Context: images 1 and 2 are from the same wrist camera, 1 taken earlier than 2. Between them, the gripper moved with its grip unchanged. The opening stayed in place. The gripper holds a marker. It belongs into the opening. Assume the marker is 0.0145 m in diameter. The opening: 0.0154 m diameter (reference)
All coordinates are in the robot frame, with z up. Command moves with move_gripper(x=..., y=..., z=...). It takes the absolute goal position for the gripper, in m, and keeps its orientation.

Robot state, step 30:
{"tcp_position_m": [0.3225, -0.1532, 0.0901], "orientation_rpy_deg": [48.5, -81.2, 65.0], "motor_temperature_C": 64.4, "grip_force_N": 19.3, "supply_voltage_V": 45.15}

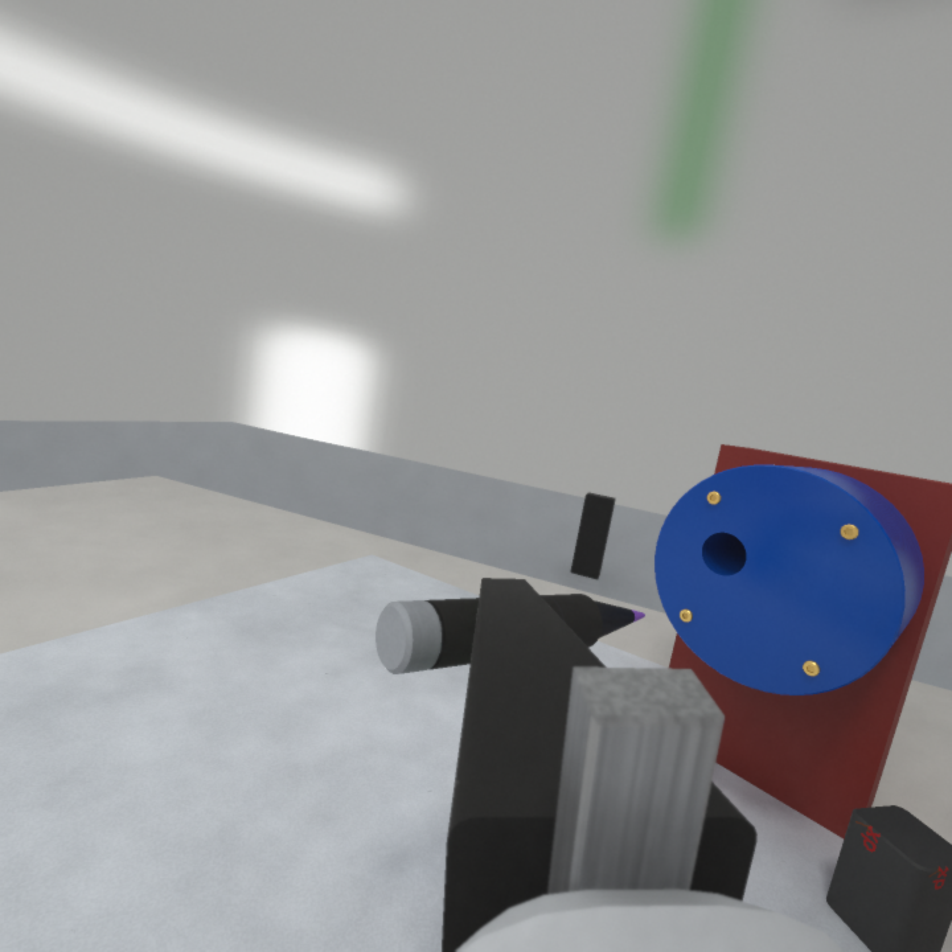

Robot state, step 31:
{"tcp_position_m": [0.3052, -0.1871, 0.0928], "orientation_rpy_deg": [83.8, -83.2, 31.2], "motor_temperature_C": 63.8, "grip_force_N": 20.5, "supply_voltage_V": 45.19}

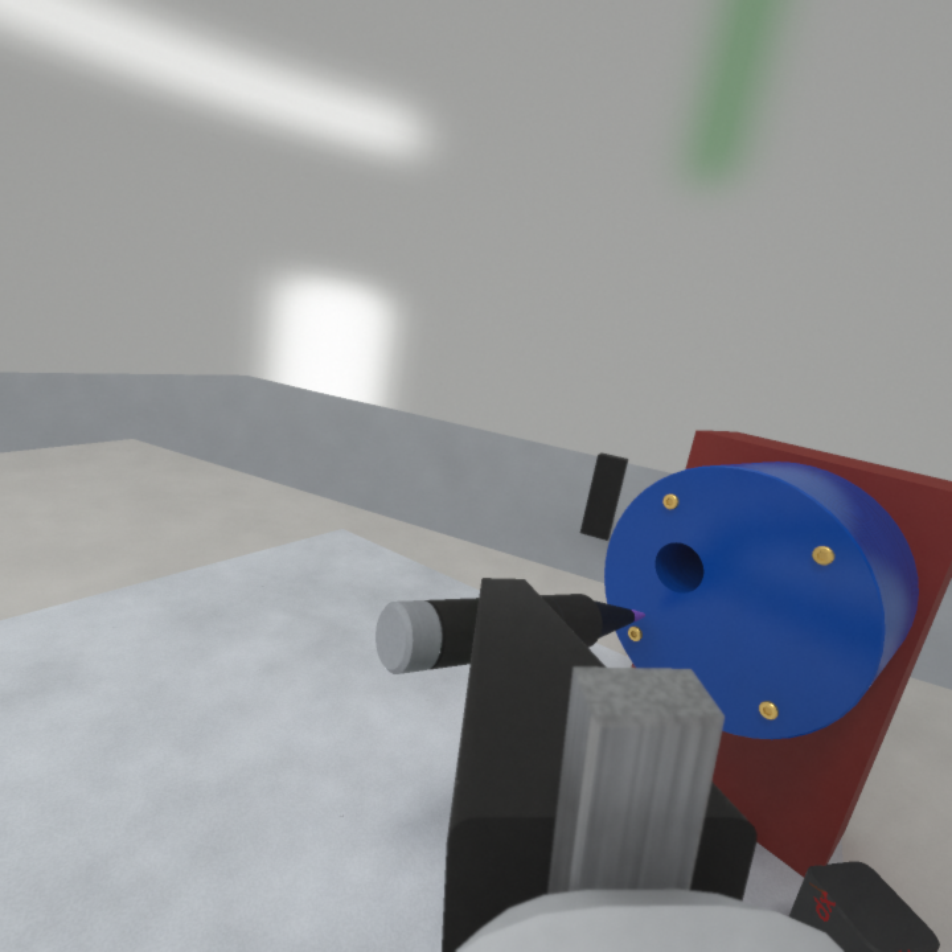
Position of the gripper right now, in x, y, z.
[0.3052, -0.1871, 0.0928]
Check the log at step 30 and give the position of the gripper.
[0.3225, -0.1532, 0.0901]
